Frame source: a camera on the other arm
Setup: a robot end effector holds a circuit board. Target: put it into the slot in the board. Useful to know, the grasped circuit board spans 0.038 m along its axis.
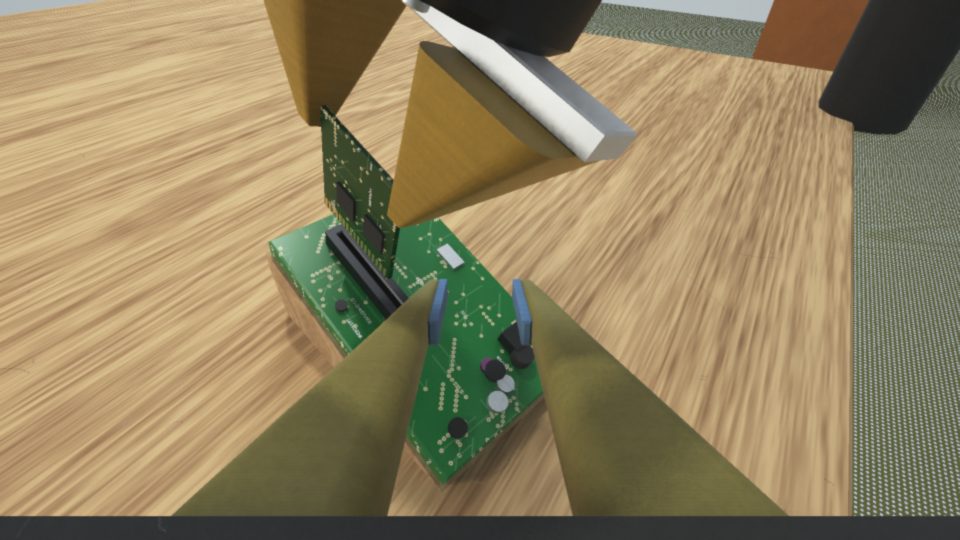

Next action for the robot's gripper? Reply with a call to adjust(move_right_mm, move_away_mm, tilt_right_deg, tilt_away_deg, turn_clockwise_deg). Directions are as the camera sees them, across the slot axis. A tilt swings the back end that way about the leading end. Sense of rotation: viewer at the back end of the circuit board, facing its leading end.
adjust(4.3, -1.6, 0, 0, 0)
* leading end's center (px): (357, 239)
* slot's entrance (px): (369, 268)
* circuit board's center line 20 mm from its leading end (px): (359, 197)
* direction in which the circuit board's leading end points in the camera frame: [-0.24, 0.55, 0.80]
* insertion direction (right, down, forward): [-0.24, 0.55, 0.80]
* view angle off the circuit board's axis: 37°
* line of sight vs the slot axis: 34°
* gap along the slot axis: 13 mm
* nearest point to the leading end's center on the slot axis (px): (371, 244)
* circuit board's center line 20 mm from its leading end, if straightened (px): (359, 197)
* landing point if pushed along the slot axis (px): (356, 263)
